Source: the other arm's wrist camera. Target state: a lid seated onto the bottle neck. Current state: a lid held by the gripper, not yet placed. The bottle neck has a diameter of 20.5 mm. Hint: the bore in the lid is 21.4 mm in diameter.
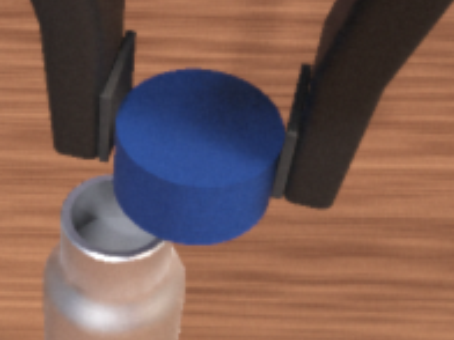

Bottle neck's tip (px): [117, 214]
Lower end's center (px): [191, 185]
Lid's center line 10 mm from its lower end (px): [197, 142]
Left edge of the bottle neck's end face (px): [63, 209]
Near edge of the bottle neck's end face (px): [112, 257]
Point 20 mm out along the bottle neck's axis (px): [122, 134]
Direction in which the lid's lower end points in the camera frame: [0.00, 0.61, 0.79]
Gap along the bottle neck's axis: 12 mm
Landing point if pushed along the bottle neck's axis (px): [185, 230]
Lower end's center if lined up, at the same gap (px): [120, 169]
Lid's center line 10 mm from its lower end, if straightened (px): [197, 142]

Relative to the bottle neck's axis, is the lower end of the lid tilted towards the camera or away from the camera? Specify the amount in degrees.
0 degrees

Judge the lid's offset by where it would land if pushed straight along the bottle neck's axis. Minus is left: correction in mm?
-12 mm

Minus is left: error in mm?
12 mm

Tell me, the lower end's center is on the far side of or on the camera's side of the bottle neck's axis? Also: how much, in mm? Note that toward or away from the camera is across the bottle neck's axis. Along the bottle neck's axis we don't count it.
Camera's side, 2 mm

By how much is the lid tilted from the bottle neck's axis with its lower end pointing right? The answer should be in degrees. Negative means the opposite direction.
0
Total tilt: 0 degrees
